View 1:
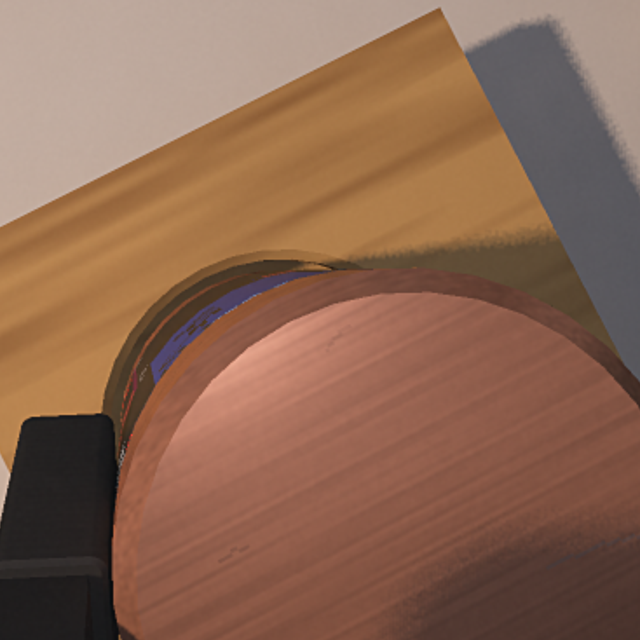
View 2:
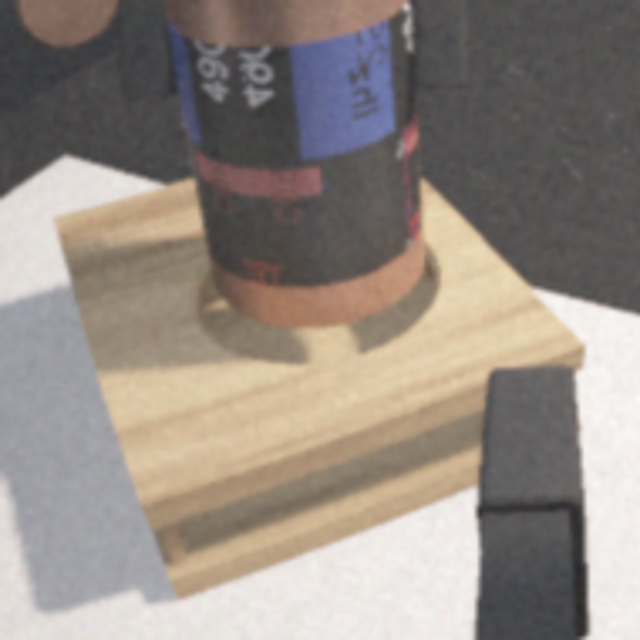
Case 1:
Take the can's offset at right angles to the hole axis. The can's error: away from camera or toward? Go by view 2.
Toward the camera.
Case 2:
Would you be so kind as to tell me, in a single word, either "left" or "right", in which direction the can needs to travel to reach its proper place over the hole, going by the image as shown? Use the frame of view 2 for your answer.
left
